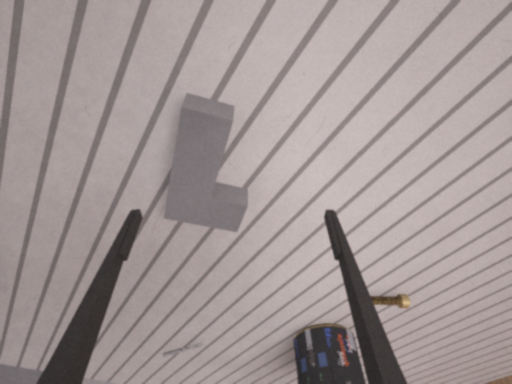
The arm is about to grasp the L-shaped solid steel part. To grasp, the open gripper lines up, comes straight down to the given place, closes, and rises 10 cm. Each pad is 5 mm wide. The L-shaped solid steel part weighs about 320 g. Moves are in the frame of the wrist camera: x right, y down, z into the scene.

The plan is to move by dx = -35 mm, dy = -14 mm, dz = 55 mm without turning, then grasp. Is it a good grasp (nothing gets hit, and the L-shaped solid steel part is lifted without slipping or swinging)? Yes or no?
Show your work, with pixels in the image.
Open fingertips: (117, 183) and (247, 183)
Their height above the table: 7 mm
Way in: clear.
The fingers overlap it by 9 mm from their tips.
Width at the pads: 27 mm
Once gripped, the pads press on it about 15° from head-on.
Weight: about 320 g
Center of mass: (203, 177), 8 mm horizontally from the middle of where it's gripped
The pads can hold that.
Answer: Yes

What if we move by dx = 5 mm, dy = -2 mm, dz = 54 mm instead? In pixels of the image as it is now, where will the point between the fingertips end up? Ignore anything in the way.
(248, 203)

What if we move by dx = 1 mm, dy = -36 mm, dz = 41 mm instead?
(241, 143)

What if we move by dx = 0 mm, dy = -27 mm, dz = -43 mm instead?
(222, 129)

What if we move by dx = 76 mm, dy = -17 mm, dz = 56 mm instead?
(364, 179)

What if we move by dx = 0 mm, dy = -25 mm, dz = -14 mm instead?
(231, 150)

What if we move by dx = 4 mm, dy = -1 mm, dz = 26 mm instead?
(245, 206)
